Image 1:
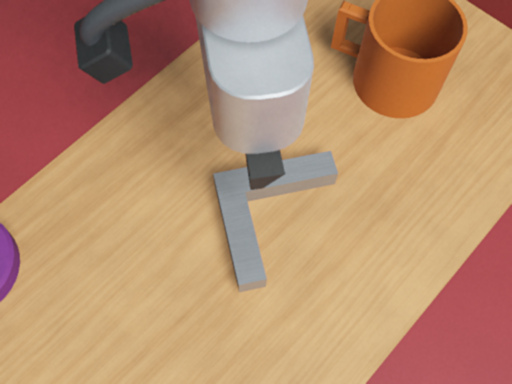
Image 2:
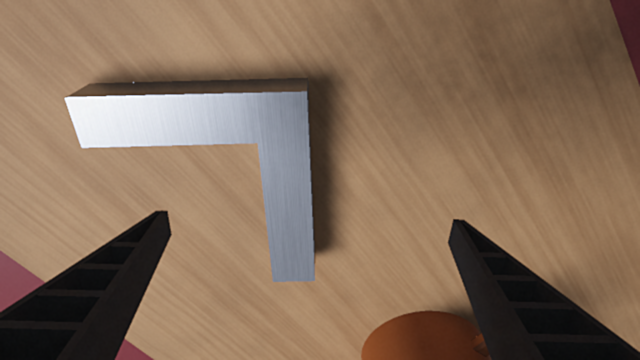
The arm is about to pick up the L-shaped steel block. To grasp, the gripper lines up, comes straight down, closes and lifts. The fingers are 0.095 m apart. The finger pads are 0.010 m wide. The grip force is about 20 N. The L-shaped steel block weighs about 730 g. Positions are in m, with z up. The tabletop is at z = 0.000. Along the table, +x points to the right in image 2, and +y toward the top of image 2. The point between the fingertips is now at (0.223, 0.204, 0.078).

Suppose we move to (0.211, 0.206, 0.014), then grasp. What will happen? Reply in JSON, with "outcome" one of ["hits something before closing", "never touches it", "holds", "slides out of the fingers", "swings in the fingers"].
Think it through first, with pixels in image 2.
Open fingertips: (187, 140) and (388, 147)
Their height above the table: 0.014 m
Way in: a finger hits the L-shaped steel block at (183, 144).
Answer: {"outcome": "hits something before closing"}

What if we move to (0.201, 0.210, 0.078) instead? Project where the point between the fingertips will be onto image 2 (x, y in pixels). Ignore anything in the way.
(245, 210)

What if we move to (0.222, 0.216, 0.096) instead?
(306, 228)

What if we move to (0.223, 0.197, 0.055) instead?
(312, 206)

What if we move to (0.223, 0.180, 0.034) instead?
(313, 211)

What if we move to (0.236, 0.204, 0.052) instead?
(345, 188)

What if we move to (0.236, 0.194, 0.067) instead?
(346, 230)

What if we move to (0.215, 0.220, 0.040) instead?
(293, 137)

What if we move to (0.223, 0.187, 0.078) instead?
(311, 264)
